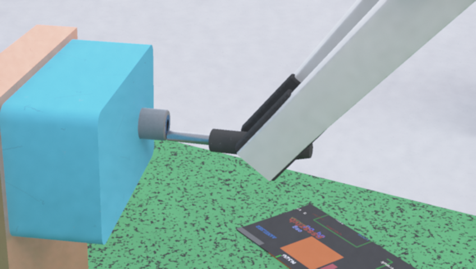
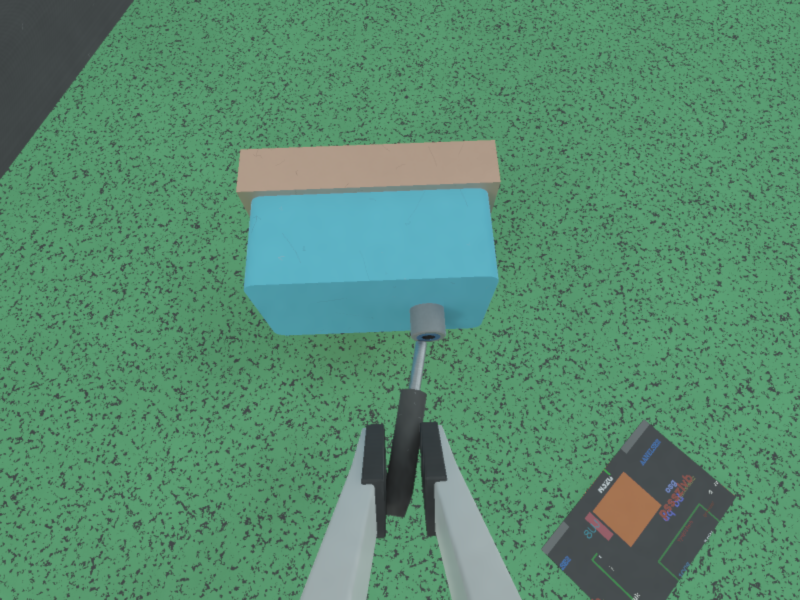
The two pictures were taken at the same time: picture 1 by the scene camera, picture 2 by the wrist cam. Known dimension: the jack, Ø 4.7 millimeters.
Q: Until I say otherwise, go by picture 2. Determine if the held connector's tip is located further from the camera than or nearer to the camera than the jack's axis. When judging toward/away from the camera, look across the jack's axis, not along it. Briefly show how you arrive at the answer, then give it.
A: Picture 2: tip at (421, 341), jack at (428, 337)
Picture 1: tip at (167, 135), jack at (167, 125)
Let g be the gap along the axis, d the offset away from picture 2's camera, and s the offset to the right in picture 2
s ≈ -2.4 mm
In picture 2 it looks 1.4 mm out along the axis: 0.95 g + 0.31 d = 1.4
In picture 1 it looks 3.8 mm across the axis (down is positive): 0.9 d - 0.45 s = 3.8
Solving: g = 0.5 mm, d = 3.0 mm
Answer: further
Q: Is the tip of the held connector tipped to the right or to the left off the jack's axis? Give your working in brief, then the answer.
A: Tip at (421, 341)
50 mm back along its center line: (397, 496)
If it were straight, that would be at (430, 499)
The difference has a component of 32.0 px to the left
At about 3.33 px/mm, that's 32.0 / 3.33 = 9.6 mm
Its rear end leans asin(9.6 / 50) = 11° that way, so its tip points to the right
Answer: right
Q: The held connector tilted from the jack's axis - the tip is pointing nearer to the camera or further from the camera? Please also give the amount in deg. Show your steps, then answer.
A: If it were straight, the held connector would be seen about 73° from end-on
It's seen about 69° from end-on
Its rear end leans 73 - 69 = 4° nearer to the camera, so its tip points further from the camera
Answer: 4° further
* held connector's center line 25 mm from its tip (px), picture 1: (230, 142)
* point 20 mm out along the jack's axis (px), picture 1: (220, 129)
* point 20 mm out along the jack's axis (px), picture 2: (432, 396)
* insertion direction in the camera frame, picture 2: [-0.04, -0.92, 0.39]
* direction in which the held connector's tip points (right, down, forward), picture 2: [0.16, -0.88, 0.44]
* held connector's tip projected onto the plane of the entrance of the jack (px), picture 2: (421, 340)
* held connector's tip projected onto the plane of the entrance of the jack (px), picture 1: (166, 135)
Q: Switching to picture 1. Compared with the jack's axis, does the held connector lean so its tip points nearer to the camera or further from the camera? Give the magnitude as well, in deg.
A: 12° further
